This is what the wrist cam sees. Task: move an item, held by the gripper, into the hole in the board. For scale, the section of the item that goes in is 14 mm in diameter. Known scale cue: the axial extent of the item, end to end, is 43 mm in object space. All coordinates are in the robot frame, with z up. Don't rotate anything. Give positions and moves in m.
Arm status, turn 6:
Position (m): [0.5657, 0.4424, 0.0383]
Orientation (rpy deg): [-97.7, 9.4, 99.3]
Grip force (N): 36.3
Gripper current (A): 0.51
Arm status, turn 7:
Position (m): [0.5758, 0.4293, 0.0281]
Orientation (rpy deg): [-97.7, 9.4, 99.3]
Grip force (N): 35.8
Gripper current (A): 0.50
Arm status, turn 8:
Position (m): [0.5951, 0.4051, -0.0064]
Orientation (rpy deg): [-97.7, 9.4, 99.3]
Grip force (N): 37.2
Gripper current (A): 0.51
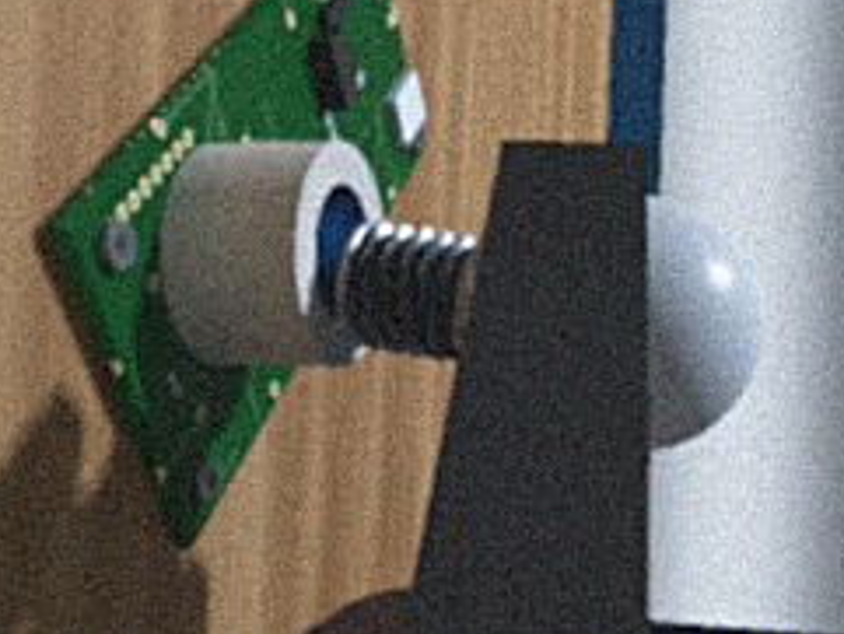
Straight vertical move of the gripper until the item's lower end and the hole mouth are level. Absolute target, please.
[0.5951, 0.4051, -0.0086]
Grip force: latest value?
37.2 N
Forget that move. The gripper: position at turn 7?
[0.5758, 0.4293, 0.0281]
